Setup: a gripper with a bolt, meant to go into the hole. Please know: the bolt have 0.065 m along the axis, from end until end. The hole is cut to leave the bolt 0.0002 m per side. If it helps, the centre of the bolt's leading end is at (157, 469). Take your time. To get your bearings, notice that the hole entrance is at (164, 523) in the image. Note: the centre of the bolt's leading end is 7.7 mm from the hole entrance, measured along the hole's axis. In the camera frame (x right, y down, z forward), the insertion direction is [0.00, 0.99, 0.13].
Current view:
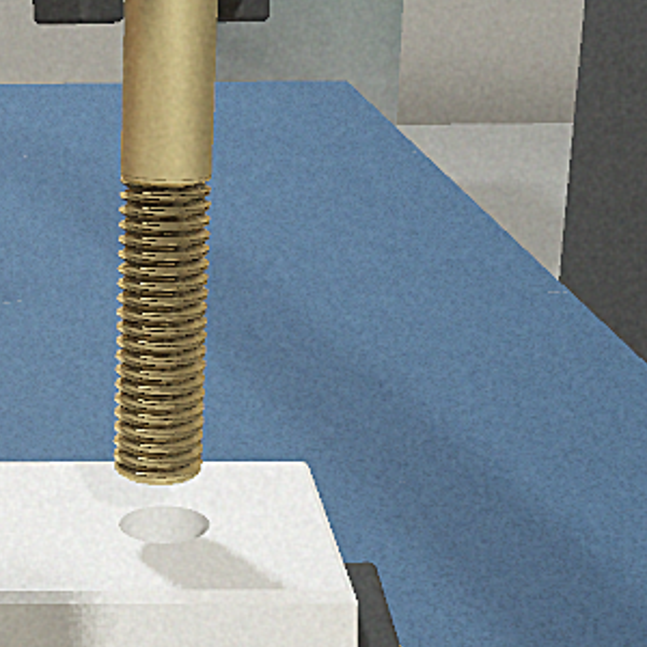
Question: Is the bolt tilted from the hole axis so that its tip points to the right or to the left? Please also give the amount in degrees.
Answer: left, 1.7°
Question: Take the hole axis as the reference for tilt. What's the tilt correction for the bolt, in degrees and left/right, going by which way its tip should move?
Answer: 1.7° right
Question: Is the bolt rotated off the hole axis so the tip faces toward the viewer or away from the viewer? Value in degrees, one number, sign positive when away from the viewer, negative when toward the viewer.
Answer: 1.3
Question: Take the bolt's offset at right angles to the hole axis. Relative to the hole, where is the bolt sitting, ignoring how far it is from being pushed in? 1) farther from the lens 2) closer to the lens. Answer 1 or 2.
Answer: 2
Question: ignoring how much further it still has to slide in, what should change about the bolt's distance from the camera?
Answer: make it farther
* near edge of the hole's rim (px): (164, 543)
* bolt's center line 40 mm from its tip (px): (168, 106)
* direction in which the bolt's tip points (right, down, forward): [-0.03, 0.99, 0.15]
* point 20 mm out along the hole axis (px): (164, 351)
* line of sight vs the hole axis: 66.9°
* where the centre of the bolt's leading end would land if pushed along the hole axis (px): (157, 535)
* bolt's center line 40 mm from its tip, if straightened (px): (156, 105)
